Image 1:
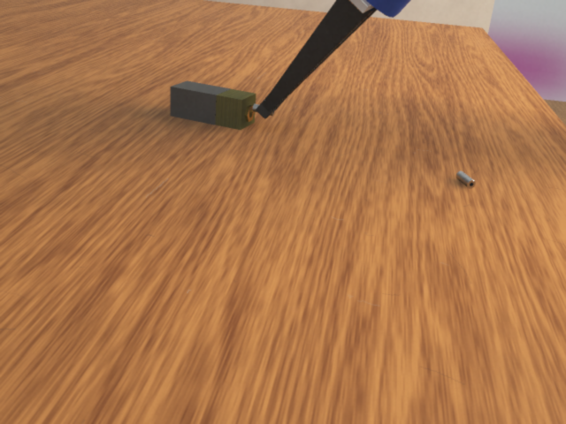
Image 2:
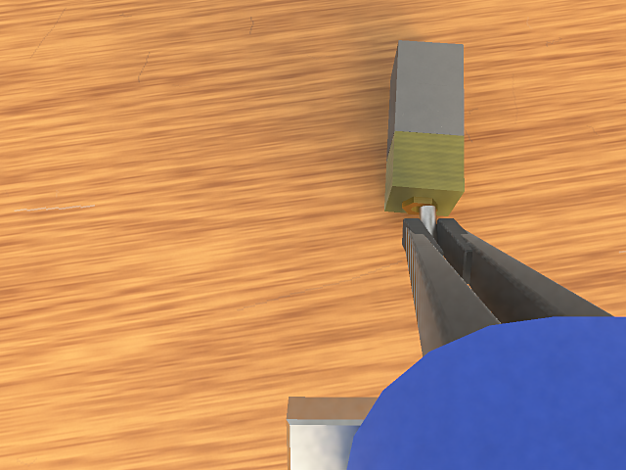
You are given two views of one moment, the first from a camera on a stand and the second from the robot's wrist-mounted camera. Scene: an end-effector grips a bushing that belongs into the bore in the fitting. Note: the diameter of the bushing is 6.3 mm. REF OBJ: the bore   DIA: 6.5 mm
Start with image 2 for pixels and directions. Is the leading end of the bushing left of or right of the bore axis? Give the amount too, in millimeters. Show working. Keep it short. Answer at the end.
Tip at (427, 208), bore at (419, 209)
Gap along the axis ≈ 1.4 mm
Pushed straight in, it lands at (427, 204)
Its miss has a component of 7.5 px right
Scale that way ≈ 2.68 px/mm
Offset = 7.5 / 2.68 = 2.8 mm
Answer: 2.8 mm right
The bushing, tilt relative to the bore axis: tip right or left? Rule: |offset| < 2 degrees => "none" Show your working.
Tip at (427, 208)
10 mm back along its center line: (428, 233)
If it were straight, that would be at (426, 233)
The difference has a component of 2.0 px right
At about 2.77 px/mm, that's 2.0 / 2.77 = 0.7 mm
Its rear end leans asin(0.7 / 10) = 4° that way, so its tip points left
Answer: left
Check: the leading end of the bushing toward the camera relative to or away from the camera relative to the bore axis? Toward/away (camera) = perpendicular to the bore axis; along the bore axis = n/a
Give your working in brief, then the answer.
Image 2: tip at (427, 208), bore at (419, 209)
Image 1: tip at (253, 107), bore at (251, 113)
Let g be the gap along the axis, d the offset away from image 2's camera, and s the offset to the right in image 2
s ≈ 2.8 mm
In image 2 it looks -0.4 mm out along the axis: 0.92 g + 0.39 d = -0.4
In image 1 it looks -5.3 mm across the axis (down is positive): 0.89 d - 0.47 s = -5.3
Solving: g = 1.5 mm, d = -4.5 mm
Answer: toward
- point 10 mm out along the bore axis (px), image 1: (262, 115)
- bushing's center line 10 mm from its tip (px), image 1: (265, 110)
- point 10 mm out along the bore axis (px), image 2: (419, 233)
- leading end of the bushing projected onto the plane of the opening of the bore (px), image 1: (252, 107)
